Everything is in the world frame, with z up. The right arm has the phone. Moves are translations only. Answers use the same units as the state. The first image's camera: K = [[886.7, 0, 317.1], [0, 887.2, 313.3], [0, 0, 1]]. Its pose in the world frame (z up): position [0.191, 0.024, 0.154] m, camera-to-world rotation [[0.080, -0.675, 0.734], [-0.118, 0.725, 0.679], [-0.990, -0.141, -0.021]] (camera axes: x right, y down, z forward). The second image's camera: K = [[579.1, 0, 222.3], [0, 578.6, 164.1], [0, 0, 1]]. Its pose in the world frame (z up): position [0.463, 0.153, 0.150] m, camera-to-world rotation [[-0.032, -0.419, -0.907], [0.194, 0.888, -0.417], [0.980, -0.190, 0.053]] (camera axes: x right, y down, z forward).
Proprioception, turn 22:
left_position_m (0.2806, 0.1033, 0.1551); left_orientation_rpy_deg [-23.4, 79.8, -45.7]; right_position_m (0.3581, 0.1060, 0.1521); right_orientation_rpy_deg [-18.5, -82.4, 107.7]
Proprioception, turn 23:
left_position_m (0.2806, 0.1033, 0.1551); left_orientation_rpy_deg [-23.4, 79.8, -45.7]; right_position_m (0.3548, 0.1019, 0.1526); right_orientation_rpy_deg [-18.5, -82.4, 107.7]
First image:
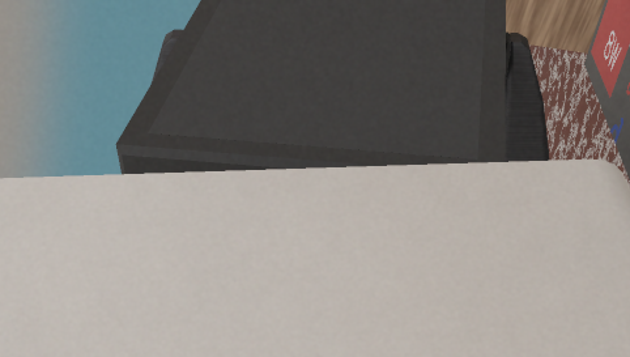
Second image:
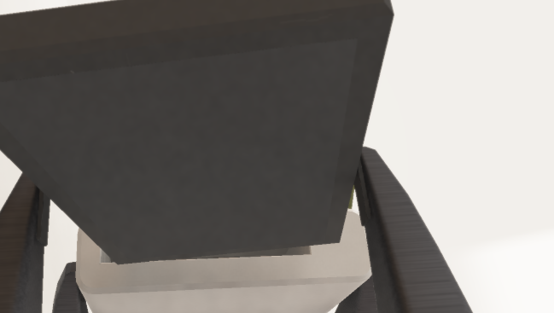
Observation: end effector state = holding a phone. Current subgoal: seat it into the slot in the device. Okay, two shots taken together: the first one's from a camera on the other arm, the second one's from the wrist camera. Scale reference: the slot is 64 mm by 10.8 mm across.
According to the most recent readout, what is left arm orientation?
[-23.4, 79.8, -45.7]

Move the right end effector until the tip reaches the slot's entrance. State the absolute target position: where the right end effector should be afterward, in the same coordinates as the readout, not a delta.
(0.3389, 0.0959, 0.1472)

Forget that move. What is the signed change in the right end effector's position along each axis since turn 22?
(-0.0033, -0.0041, 0.0005)
